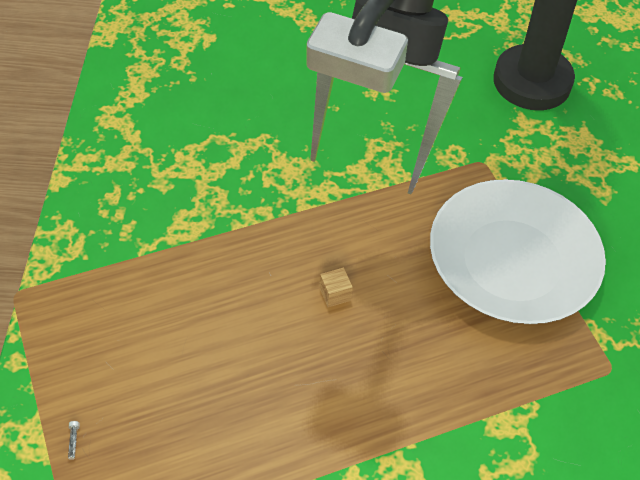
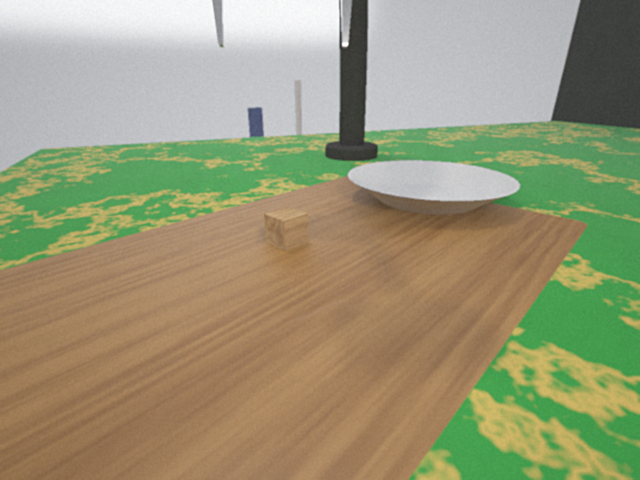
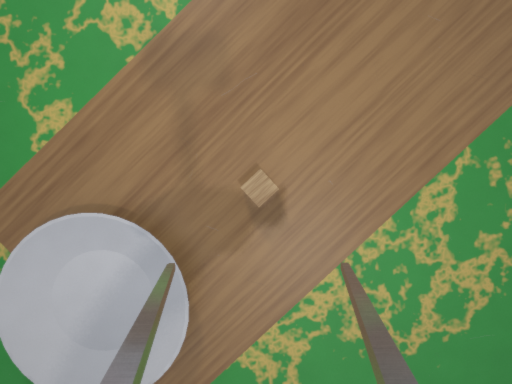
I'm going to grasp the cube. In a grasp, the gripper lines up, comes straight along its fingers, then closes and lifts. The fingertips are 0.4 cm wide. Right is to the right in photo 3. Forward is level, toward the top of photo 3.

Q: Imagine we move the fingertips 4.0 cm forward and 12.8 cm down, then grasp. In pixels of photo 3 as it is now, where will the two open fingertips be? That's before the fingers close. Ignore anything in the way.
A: (209, 182) and (305, 182)

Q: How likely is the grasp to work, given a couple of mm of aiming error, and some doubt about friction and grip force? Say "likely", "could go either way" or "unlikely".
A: likely

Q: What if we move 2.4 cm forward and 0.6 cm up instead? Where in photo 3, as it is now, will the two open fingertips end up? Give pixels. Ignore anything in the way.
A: (172, 221) and (344, 220)

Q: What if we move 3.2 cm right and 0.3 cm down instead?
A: (236, 264) and (399, 263)
